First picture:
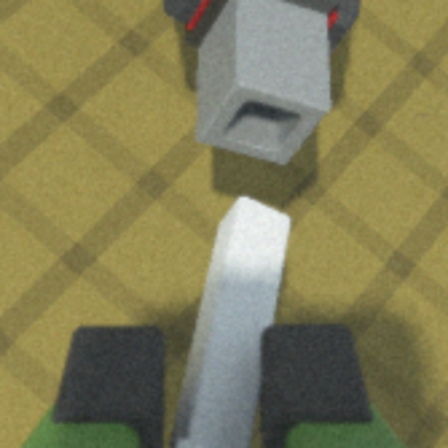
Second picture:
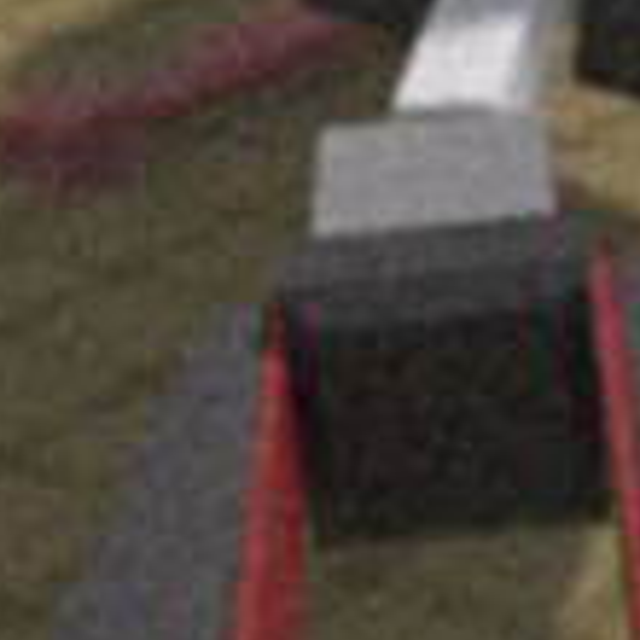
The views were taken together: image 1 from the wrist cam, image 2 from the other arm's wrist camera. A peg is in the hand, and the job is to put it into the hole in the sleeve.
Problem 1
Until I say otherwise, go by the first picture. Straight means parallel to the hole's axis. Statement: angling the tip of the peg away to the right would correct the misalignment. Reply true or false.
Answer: false

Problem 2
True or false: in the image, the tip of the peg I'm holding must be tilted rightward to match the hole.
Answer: False

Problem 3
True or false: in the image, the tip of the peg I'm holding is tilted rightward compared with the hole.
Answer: True

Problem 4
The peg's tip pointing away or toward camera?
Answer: away

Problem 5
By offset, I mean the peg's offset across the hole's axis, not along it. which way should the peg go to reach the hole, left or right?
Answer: right

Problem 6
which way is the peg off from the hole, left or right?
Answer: left

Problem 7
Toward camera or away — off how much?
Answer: 1.6 mm away from the camera.

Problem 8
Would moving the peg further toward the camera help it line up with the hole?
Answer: Yes

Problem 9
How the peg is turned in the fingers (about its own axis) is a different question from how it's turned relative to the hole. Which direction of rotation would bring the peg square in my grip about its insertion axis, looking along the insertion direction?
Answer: Counterclockwise

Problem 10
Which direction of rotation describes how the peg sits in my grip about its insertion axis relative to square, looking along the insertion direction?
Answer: Clockwise
